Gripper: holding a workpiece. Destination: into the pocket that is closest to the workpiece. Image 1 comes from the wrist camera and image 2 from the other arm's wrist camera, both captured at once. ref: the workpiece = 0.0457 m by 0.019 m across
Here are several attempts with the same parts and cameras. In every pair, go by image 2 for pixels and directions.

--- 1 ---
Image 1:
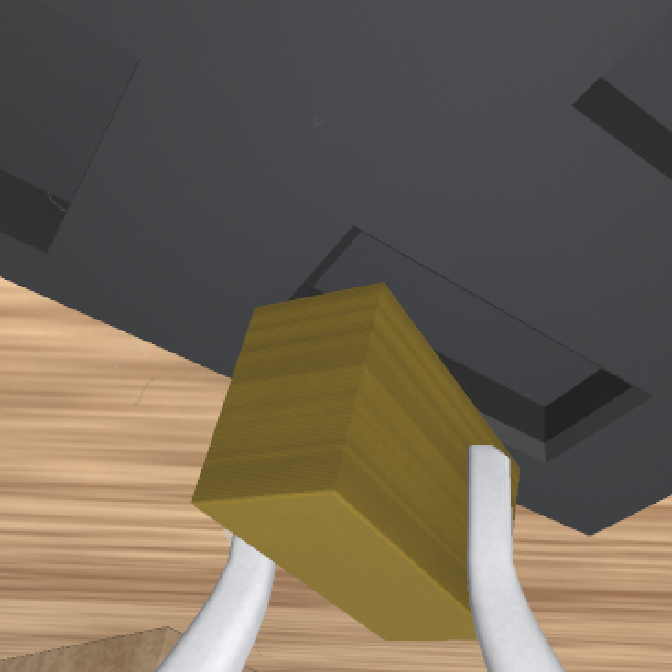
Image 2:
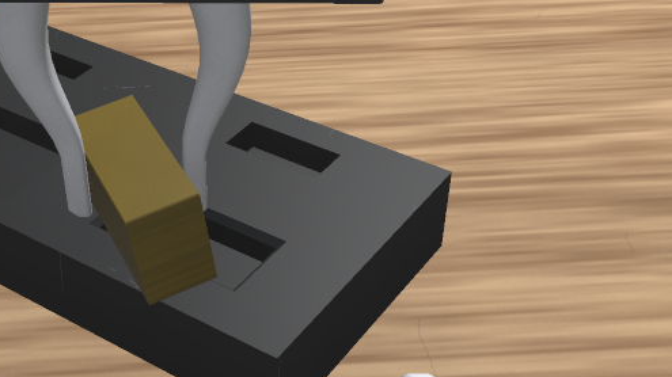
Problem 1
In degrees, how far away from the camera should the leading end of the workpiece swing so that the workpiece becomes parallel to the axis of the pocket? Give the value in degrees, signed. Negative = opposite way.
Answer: -3

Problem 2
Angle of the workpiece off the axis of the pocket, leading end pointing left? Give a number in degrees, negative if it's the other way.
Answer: -5
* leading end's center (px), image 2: (151,238)
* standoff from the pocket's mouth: 0.0023 m

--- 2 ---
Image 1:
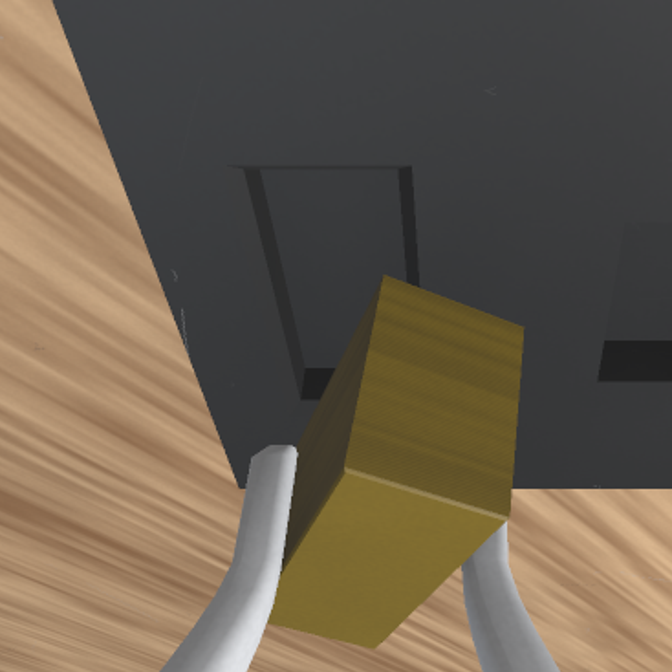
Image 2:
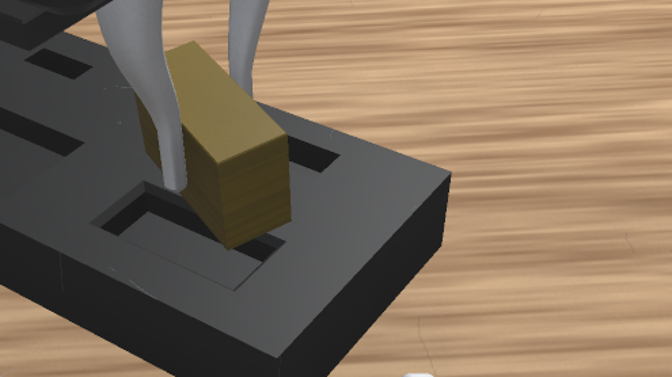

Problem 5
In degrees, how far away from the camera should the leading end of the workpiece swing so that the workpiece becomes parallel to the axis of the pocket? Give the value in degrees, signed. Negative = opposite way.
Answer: -5

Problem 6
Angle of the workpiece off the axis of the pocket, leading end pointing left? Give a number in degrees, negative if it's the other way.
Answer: -2
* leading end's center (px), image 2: (216,186)
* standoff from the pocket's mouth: 0.0124 m
